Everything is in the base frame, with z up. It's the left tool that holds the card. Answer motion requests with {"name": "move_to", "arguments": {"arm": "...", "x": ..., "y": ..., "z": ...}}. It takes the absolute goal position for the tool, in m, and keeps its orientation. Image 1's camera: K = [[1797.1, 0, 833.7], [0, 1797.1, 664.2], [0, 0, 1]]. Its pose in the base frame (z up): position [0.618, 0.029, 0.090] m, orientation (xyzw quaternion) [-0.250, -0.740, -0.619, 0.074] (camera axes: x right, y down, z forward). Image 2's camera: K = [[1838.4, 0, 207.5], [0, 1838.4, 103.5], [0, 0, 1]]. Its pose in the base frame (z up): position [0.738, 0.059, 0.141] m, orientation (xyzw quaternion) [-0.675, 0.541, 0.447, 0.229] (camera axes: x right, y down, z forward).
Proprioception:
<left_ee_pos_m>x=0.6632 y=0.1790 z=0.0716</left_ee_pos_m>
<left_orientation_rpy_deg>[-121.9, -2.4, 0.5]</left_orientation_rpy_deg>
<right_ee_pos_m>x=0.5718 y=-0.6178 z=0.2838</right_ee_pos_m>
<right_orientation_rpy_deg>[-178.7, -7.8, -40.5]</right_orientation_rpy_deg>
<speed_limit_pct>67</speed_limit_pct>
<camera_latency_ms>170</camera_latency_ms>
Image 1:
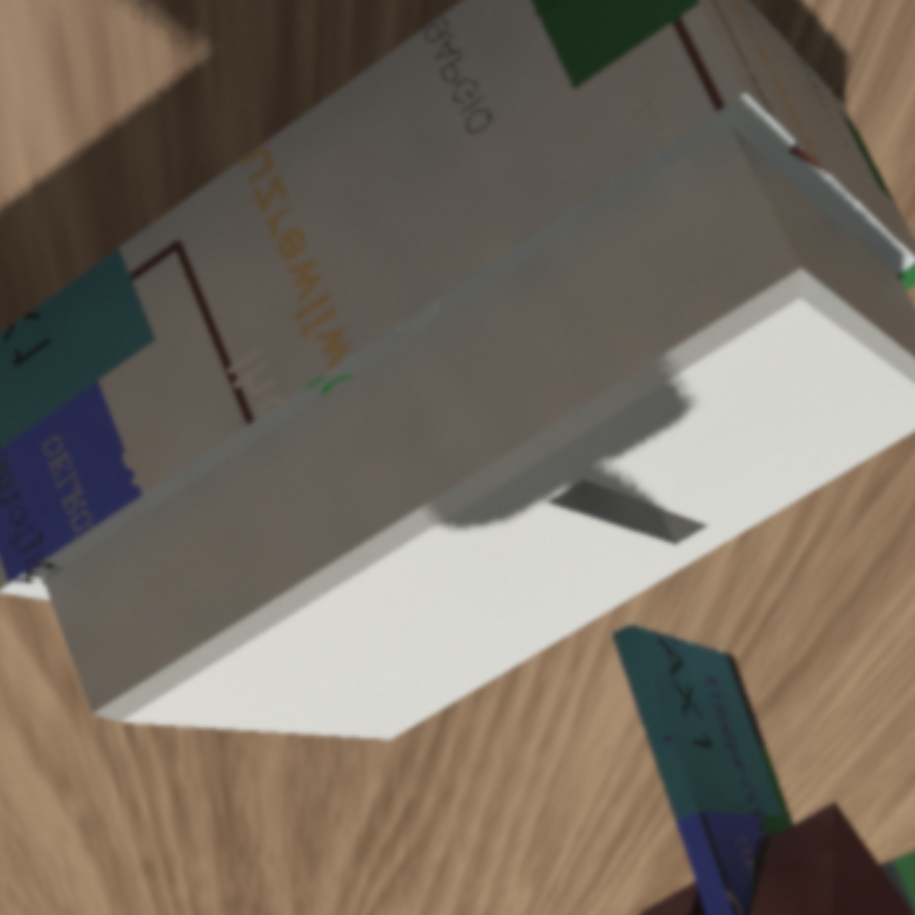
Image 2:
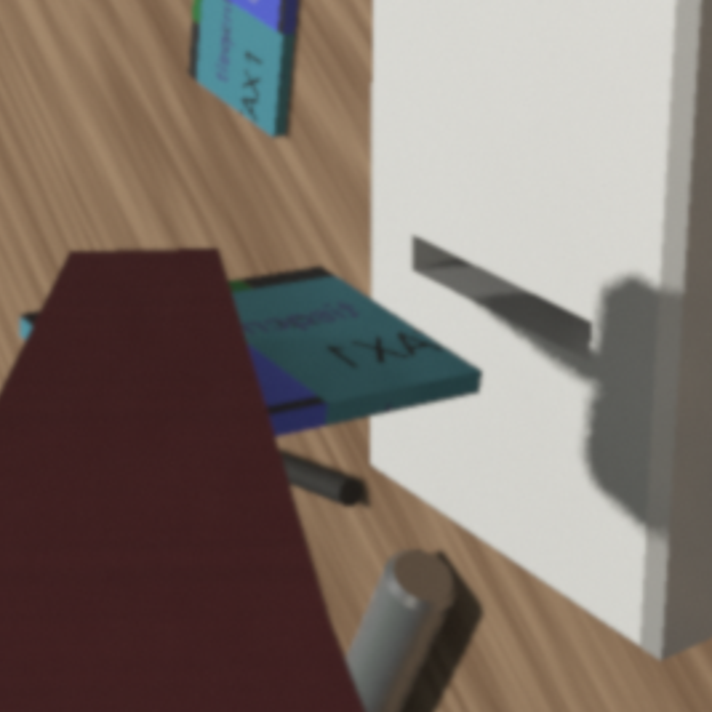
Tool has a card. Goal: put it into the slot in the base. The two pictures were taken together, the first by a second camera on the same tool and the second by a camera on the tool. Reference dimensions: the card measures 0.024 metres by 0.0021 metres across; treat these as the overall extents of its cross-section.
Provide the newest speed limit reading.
67%
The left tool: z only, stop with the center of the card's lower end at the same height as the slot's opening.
{"name": "move_to", "arguments": {"arm": "left", "x": 0.6632, "y": 0.1790, "z": 0.0586}}
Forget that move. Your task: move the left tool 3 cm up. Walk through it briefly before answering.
Now at x=0.6632 y=0.1790 z=0.0716
Move by x=0.0000 y=0.0000 z=0.0300
x: 0.6632 + 0.0000 = 0.6632
y: 0.1790 + 0.0000 = 0.1790
z: 0.0716 + 0.0300 = 0.1016
Final answer: {"name": "move_to", "arguments": {"arm": "left", "x": 0.6632, "y": 0.1790, "z": 0.1016}}
